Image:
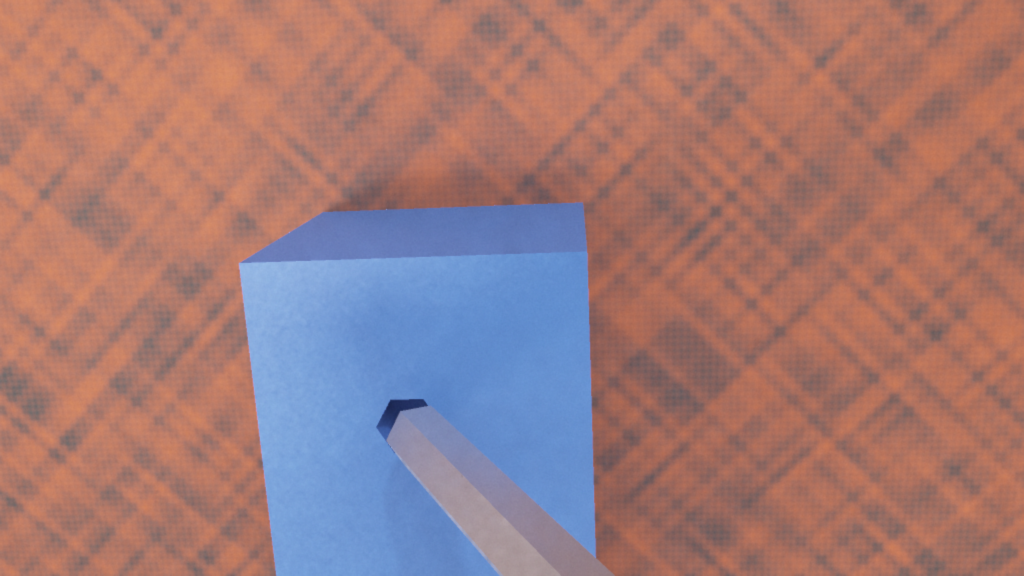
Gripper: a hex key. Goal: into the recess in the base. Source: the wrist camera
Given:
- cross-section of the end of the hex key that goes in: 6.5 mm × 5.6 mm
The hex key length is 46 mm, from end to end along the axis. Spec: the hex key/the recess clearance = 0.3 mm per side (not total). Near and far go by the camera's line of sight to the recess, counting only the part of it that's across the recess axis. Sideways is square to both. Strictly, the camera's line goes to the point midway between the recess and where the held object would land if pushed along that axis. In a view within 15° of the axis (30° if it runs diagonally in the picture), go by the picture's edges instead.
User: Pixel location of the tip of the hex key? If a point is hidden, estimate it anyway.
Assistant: x=415, y=432

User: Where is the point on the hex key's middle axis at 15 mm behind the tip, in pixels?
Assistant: x=474, y=494

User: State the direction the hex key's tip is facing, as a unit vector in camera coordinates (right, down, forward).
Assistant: [-0.44, -0.22, 0.87]

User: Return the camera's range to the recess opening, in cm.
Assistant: 9.9 cm

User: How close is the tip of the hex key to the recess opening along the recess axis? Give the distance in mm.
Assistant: 4.0 mm

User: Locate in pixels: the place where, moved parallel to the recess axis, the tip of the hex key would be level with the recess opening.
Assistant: x=421, y=417

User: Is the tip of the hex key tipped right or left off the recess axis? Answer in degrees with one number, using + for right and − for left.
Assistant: -27

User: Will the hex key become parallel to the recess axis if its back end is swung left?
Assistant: Yes

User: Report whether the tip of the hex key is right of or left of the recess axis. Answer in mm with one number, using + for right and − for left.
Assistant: 0.9

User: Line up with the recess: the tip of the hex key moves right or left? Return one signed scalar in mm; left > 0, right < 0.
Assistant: 0.9

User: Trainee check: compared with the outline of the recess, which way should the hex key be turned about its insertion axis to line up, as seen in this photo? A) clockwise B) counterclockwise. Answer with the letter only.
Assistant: B

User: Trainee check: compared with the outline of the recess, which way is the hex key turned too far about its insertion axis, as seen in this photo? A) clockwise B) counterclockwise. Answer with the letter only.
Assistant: A

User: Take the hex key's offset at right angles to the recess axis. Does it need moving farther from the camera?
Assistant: Yes.

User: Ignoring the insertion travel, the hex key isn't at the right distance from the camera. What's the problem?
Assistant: It's too close to the camera.
